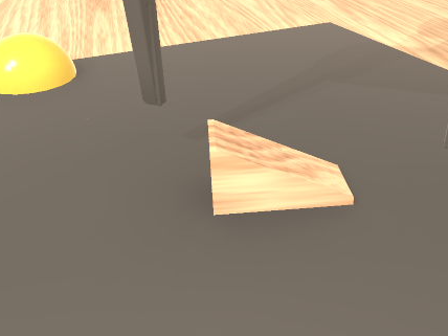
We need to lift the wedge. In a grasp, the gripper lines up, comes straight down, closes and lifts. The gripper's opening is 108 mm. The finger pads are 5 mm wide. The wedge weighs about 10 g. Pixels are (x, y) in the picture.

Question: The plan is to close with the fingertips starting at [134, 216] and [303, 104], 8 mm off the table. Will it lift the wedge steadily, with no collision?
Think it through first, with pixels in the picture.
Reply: Way in: clear.
The fingers overlap it by 18 mm from their tips.
They meet a corner or a slope.
That's too steep for friction to hold.
Answer: No.
